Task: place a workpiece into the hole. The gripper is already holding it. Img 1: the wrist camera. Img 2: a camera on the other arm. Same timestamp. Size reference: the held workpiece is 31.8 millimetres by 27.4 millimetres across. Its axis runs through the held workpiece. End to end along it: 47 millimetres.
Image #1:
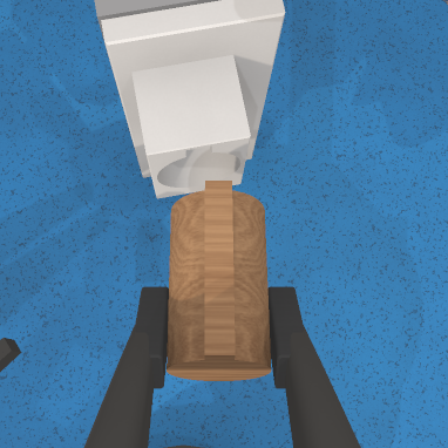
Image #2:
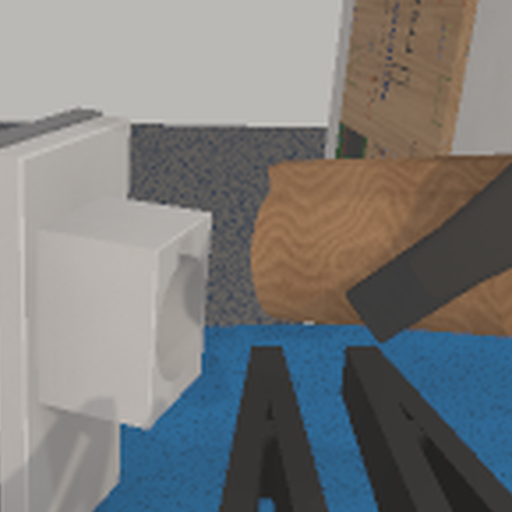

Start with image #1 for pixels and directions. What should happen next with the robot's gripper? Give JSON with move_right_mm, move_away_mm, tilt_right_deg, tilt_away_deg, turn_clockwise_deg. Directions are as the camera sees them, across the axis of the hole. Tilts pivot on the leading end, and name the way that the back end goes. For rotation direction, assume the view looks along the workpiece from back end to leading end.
{"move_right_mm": -3.2, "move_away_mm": 18.1, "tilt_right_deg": 10, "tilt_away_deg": 12, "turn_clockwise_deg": 0}
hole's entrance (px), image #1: (199, 171)
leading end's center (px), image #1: (217, 213)
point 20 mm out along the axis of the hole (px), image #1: (210, 228)
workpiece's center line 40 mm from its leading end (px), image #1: (218, 346)
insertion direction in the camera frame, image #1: [-0.18, -0.97, 0.17]
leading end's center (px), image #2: (283, 252)
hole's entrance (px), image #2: (181, 318)
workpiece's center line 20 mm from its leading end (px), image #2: (376, 255)
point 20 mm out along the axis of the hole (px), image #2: (268, 336)
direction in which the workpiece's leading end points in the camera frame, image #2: [-0.83, -0.10, 0.55]
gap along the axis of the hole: 20.8 mm
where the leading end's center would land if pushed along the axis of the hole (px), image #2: (189, 236)
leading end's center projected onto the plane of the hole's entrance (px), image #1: (204, 147)

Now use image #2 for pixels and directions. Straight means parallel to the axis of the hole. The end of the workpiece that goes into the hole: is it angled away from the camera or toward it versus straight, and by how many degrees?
Away from the camera, 14°

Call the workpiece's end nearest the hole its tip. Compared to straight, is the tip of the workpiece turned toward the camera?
No

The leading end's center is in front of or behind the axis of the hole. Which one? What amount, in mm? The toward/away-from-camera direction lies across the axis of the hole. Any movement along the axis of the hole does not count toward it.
in front, 4.8 mm
